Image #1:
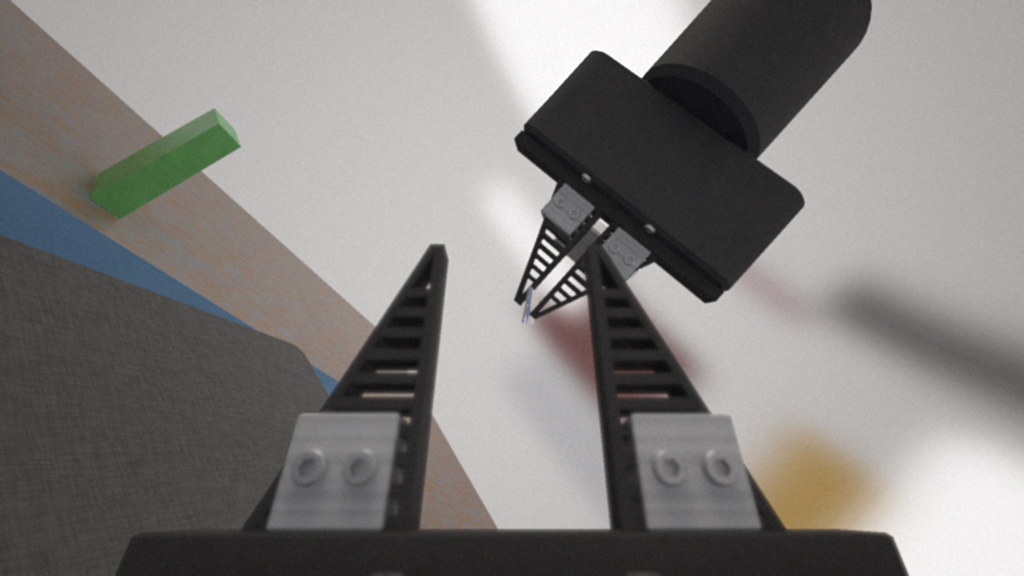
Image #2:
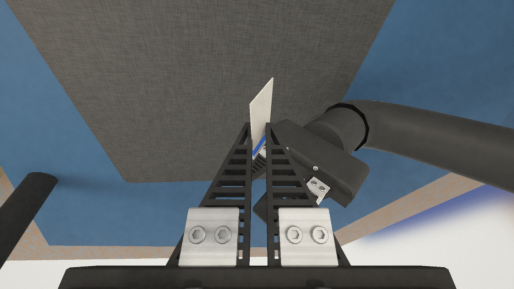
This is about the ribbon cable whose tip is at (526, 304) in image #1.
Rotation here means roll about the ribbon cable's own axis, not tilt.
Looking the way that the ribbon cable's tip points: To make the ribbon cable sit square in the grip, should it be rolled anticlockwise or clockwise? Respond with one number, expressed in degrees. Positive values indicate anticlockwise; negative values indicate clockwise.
32
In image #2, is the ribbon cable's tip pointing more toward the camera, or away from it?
away
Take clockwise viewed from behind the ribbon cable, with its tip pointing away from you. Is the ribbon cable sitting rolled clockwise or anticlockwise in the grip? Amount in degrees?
32° clockwise
